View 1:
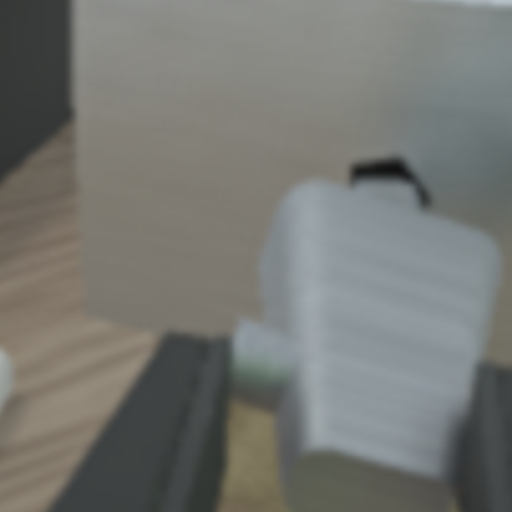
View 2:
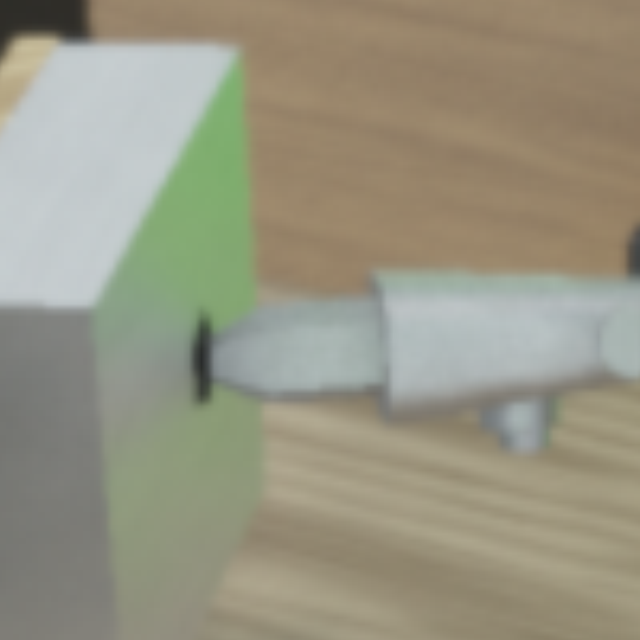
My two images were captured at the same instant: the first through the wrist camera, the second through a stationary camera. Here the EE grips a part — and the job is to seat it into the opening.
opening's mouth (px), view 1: (386, 195)
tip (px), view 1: (384, 197)
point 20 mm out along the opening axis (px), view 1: (338, 251)
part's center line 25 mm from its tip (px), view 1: (379, 279)
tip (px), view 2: (210, 360)
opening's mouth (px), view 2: (203, 360)
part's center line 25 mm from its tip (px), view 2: (404, 346)
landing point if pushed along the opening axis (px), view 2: (203, 360)
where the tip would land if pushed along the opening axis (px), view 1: (386, 195)
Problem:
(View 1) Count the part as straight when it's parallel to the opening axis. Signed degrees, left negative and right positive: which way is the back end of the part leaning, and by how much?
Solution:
+16.1°
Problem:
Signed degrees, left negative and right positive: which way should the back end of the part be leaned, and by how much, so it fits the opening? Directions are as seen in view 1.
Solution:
-16.1°
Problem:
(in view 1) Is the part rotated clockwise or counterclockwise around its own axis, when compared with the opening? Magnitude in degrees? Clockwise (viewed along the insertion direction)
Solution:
17.9° clockwise
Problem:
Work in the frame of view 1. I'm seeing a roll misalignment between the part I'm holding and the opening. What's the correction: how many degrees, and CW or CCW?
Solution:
17.9° CCW
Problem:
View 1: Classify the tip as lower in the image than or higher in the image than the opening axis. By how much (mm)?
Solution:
0.0 mm
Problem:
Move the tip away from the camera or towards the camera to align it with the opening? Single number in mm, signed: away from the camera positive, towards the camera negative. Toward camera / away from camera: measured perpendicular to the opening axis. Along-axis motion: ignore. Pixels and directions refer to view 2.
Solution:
0.0
